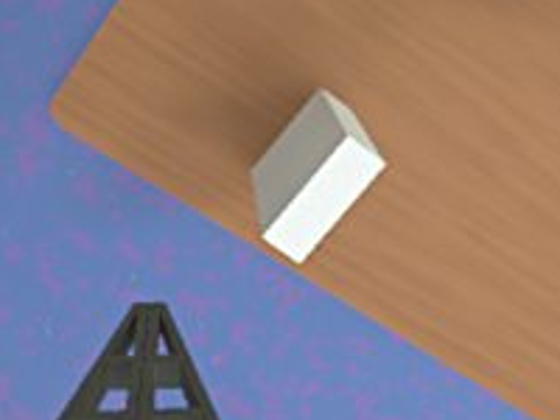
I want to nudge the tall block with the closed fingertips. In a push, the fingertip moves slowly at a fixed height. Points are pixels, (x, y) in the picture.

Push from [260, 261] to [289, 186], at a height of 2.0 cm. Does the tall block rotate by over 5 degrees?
No.
